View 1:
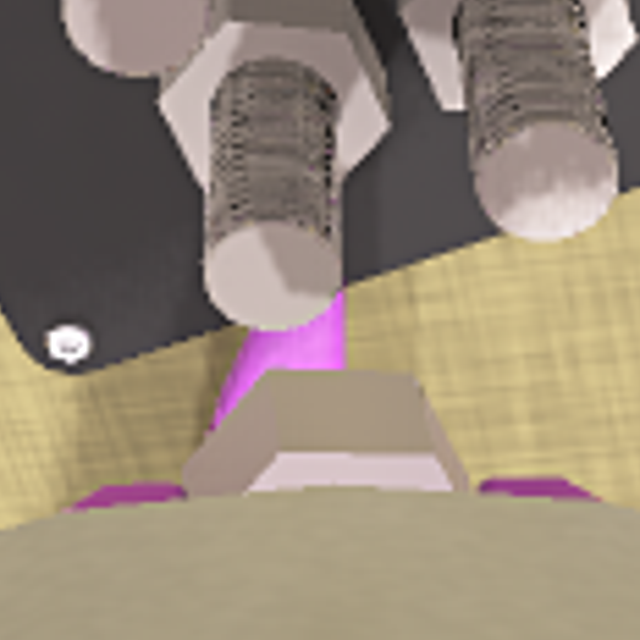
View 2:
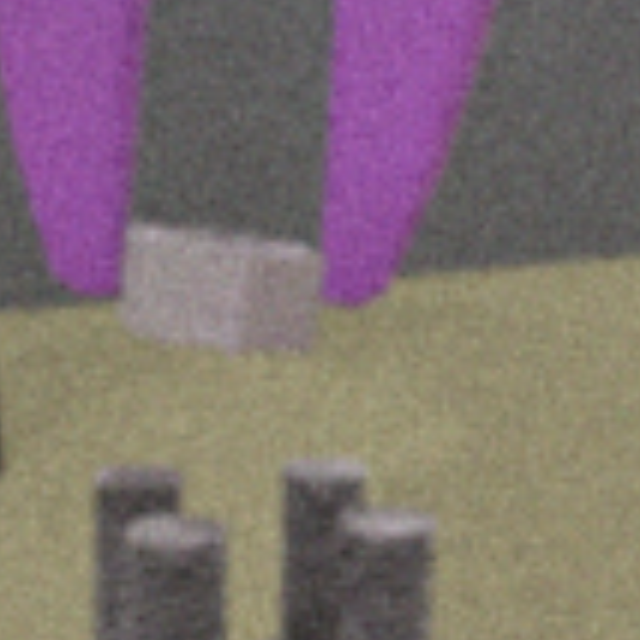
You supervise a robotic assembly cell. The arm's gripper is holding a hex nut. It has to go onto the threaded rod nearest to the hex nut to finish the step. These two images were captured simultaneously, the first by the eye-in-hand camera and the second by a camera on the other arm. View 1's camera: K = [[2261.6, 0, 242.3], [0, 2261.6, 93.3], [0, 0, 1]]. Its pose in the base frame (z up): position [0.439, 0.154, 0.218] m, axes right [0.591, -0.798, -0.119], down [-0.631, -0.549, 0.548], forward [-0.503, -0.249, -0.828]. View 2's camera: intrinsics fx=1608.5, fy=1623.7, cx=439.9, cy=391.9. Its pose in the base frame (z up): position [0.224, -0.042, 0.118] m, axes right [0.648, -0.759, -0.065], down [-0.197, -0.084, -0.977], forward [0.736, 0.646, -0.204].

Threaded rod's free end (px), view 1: (272, 278)
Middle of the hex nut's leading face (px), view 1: (325, 468)
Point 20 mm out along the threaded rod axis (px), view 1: (270, 430)
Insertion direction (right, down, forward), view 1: [0.02, -0.51, 0.86]
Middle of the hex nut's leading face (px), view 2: (214, 336)
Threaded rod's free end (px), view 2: (177, 527)
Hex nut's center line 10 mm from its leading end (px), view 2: (225, 243)
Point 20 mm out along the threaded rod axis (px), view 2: (179, 349)
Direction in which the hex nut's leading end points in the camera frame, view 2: [-0.14, 0.98, 0.15]
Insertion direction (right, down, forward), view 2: [-0.04, 0.99, 0.17]
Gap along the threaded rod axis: 0.0219 m
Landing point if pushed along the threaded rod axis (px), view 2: (210, 534)
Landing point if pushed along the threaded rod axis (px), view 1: (321, 299)
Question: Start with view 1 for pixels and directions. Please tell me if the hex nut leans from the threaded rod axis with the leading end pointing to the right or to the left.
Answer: Left
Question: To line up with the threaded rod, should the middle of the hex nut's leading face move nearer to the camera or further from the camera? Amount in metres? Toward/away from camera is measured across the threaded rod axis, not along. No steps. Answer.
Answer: Nearer, 0.0022 m
